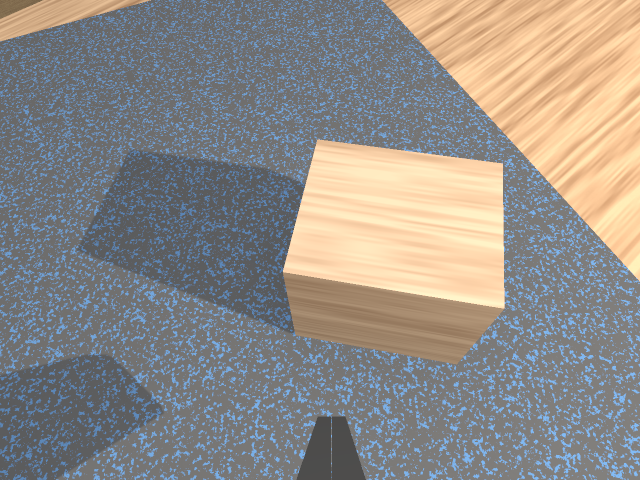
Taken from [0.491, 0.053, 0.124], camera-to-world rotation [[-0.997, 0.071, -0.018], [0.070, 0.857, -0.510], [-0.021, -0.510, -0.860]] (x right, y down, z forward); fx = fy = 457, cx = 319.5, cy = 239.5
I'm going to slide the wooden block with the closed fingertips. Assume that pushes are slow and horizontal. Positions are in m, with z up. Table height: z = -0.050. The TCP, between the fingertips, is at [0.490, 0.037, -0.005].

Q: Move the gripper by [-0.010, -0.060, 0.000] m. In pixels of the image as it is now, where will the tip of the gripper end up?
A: [347, 239]

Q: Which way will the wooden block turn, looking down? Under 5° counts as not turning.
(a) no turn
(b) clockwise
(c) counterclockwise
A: b

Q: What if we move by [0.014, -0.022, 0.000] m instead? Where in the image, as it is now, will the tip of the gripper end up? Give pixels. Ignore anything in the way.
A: [274, 361]

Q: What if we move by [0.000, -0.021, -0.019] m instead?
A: [325, 375]

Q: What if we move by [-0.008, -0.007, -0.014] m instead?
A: [358, 419]
